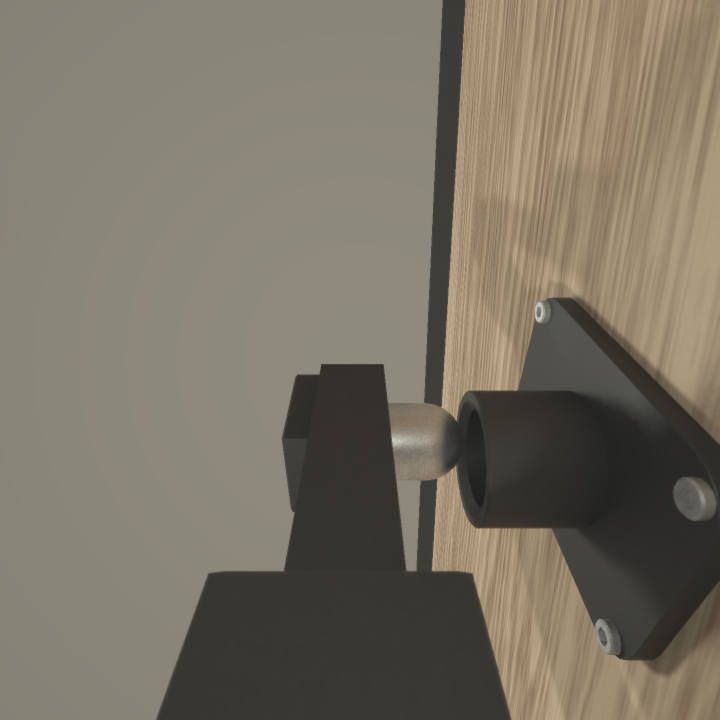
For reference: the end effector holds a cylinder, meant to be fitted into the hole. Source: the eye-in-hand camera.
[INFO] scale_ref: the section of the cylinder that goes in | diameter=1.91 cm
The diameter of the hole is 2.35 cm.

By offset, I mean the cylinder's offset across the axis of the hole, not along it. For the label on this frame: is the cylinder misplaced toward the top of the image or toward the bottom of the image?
Top
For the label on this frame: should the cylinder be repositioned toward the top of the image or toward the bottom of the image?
Bottom
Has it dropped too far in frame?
No
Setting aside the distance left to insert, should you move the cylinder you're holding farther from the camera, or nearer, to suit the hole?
Nearer
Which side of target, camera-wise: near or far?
Far.
